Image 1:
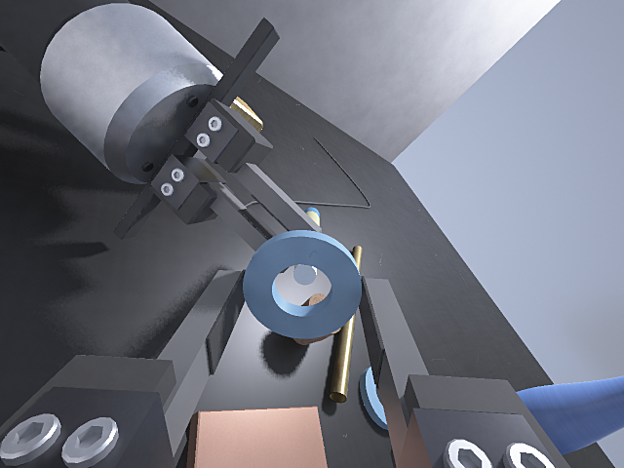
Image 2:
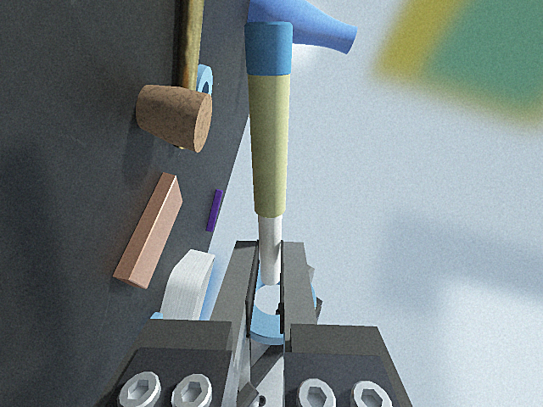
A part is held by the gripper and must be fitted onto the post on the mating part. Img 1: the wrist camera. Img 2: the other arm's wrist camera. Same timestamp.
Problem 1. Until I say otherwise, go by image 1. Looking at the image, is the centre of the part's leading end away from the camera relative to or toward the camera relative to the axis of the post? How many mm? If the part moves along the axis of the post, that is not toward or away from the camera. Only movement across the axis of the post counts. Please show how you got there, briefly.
Image 1: leading end at (303, 282), post at (304, 274)
Image 2: leading end at (273, 294), post at (270, 277)
Let g be the gap along the axis, d the offset away from image 1's camera, and s the offset to the right in image 1
s ≈ -0.3 mm
In image 1 it looks 2.6 mm out along the axis: 0.45 g + 0.89 d = 2.6
In image 2 it looks 7.7 mm out along the axis: 0.63 g - 0.48 d - 0.61 s = 7.7
Solving: g = 10.2 mm, d = -2.2 mm
So: toward, 2.2 mm
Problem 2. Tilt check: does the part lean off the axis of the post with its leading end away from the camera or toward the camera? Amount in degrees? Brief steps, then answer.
If it were straight, the part would be seen about 28° from end-on
It's seen about 32° from end-on
Its tail end leans 32 - 28 = 4° away from the camera, so its leading end points toward the camera
So: toward, 4 deg
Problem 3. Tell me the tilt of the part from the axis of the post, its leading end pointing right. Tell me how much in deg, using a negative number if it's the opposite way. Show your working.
Leading end at (303, 282)
10 mm back along its center line: (301, 299)
If it were straight, that would be at (301, 297)
The difference has a component of 0.0 px right
At about 3.19 px/mm, that's 0.0 / 3.19 = 0.0 mm
Its tail end leans asin(0.0 / 10) = 0° that way
So: 0
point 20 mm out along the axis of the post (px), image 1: (301, 303)
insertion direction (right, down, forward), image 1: [0.02, -0.32, 0.95]
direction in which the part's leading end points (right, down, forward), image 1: [0.03, -0.37, 0.93]
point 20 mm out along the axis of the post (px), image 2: (270, 304)
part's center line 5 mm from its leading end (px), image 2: (273, 300)
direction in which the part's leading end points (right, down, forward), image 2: [0.04, -0.81, -0.58]
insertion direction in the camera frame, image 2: [0.00, -0.83, -0.56]
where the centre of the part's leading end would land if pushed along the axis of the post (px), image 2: (273, 280)
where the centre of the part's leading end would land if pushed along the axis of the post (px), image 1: (304, 269)
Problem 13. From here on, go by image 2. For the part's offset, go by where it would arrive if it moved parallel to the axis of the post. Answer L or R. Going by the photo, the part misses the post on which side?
R
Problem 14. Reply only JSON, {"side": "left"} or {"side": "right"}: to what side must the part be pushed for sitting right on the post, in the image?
{"side": "left"}
